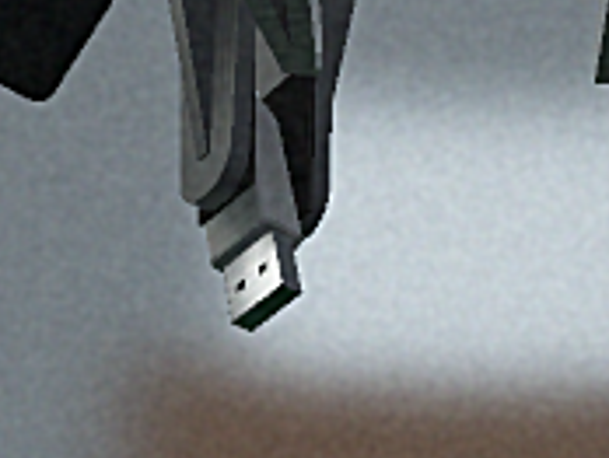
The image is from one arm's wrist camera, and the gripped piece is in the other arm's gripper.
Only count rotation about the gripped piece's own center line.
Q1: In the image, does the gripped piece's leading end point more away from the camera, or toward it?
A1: Toward
